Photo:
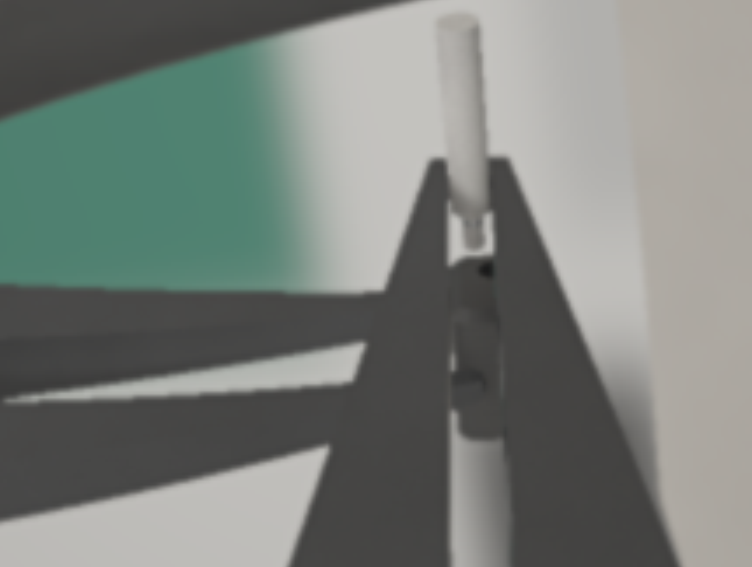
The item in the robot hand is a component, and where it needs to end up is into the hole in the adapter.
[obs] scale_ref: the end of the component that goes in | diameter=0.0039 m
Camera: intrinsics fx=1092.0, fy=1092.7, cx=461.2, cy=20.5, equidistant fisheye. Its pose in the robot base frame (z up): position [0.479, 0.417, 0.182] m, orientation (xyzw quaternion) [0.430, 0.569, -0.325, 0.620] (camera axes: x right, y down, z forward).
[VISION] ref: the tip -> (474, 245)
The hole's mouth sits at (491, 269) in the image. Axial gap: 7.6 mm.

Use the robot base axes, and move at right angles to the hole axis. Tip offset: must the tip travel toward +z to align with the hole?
No

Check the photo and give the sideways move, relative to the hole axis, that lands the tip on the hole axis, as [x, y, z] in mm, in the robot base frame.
[0.3, -2.6, -2.9]

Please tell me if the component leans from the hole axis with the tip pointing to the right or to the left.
Right

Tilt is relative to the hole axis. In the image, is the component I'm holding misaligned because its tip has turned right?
Yes

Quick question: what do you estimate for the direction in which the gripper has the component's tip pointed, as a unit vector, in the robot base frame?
[1.00, 0.02, 0.07]

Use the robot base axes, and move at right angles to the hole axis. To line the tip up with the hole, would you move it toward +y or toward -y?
-y
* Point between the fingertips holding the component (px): (469, 166)
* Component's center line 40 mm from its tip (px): (457, 28)
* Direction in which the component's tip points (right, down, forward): [0.07, 0.91, 0.40]
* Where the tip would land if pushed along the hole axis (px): (475, 280)
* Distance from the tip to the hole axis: 3.9 mm
